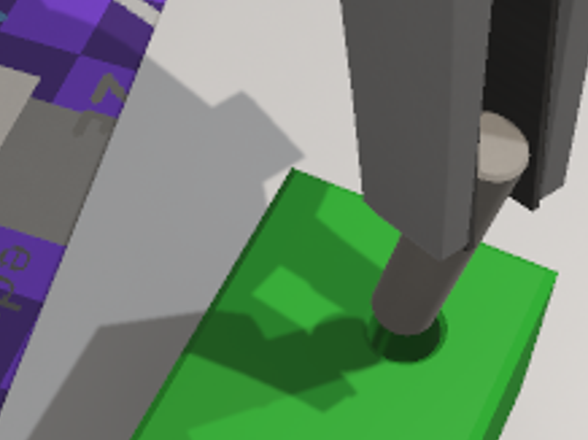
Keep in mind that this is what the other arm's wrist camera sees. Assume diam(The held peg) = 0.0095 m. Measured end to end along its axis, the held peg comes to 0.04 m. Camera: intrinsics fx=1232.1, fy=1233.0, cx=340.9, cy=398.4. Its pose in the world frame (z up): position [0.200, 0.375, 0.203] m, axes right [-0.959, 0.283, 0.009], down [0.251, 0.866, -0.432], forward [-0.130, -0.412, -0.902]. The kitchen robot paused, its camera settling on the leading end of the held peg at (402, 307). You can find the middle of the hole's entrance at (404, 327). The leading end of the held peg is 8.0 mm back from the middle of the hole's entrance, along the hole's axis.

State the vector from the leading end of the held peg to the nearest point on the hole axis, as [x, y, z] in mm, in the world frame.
[-1.0, -0.8, 0.0]

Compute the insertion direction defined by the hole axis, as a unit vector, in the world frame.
[0.00, 0.00, -1.00]

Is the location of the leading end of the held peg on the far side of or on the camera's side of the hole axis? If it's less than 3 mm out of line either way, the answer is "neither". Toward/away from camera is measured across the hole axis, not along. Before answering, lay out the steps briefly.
Bottom at (402, 307), hole at (404, 327)
Gap along the axis ≈ 8.0 mm
Pushed straight in, it lands at (399, 334)
Its miss has a component of 6.9 px towards the camera
Scale that way ≈ 5.91 px/mm
Offset = 6.9 / 5.91 = 1.2 mm
Answer: neither

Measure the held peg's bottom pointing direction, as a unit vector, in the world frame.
[0.18, -0.09, -0.98]

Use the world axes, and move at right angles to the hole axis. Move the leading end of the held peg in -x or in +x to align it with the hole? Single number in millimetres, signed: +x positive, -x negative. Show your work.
Move right ≈ 0.6 mm, along [-0.92, 0.39, 0.00]
Move away from the camera ≈ 1.2 mm, along [-0.39, -0.92, 0.00]
x: 0.6 × -0.92 + 1.2 × -0.39 = -1.0 mm
Answer: -1.0

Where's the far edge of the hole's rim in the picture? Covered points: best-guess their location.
(408, 296)

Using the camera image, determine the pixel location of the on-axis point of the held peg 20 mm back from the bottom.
(441, 235)

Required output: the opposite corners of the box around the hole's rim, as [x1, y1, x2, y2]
[368, 296, 441, 360]

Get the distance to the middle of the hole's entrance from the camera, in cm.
18.4 cm

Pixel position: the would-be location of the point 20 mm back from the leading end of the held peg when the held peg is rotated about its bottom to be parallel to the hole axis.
(411, 228)
